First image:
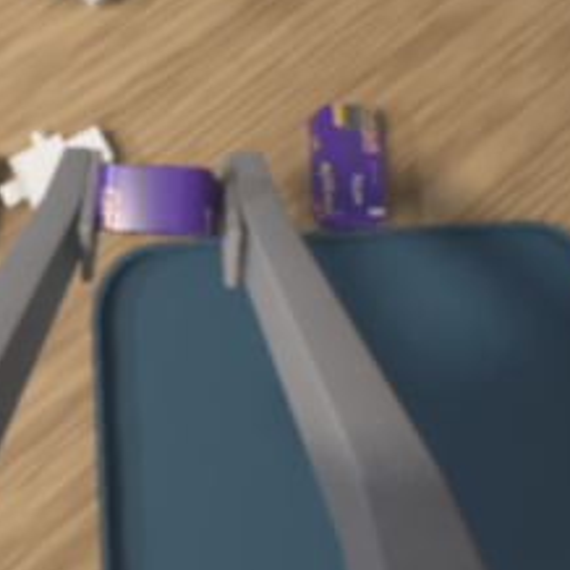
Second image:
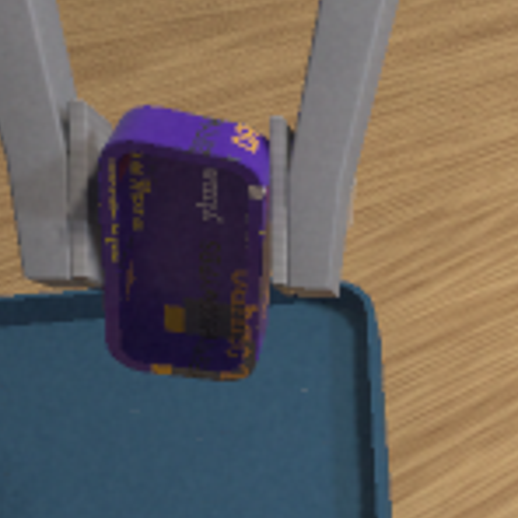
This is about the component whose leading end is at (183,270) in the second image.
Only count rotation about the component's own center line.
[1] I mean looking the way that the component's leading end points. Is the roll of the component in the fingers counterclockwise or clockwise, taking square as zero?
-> counterclockwise
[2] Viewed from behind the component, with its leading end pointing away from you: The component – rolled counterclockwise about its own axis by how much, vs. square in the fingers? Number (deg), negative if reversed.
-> 8
